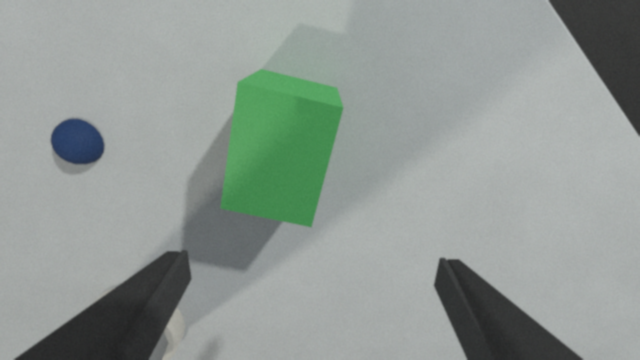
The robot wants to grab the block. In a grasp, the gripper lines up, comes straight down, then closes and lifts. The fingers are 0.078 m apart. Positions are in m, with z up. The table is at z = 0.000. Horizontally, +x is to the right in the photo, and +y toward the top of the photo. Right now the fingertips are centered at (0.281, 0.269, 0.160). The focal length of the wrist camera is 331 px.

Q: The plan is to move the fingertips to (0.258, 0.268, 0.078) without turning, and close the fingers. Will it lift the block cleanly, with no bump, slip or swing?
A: No

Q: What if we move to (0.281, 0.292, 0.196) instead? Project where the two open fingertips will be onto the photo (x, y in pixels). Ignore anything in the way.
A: (101, 288) and (513, 299)

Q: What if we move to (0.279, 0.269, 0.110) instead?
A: (226, 195) and (398, 200)
